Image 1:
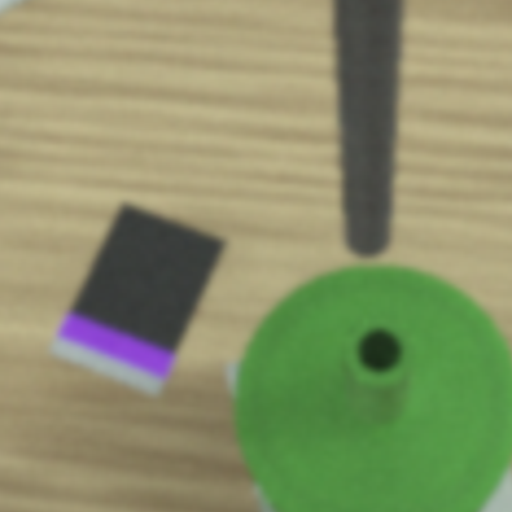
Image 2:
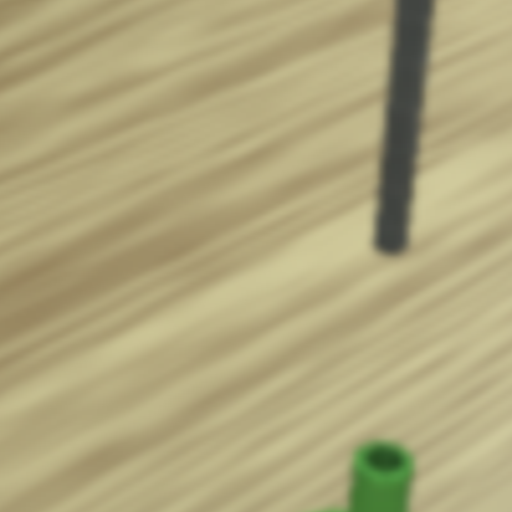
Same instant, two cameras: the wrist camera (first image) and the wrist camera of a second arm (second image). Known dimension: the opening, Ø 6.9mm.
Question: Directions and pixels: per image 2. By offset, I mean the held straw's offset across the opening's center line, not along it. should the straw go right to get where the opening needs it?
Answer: yes
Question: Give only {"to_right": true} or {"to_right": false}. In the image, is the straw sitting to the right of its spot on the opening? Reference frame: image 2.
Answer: {"to_right": false}
